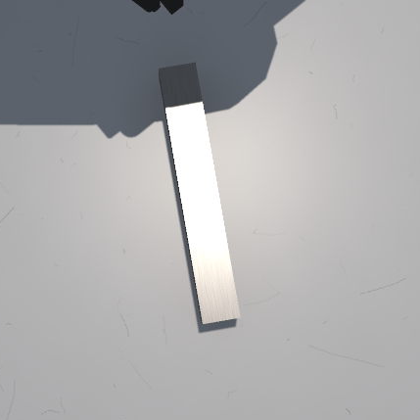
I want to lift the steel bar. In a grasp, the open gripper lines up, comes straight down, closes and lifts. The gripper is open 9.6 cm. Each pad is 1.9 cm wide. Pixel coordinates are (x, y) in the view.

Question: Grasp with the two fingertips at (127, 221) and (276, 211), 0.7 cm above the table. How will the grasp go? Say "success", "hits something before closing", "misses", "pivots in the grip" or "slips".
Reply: success
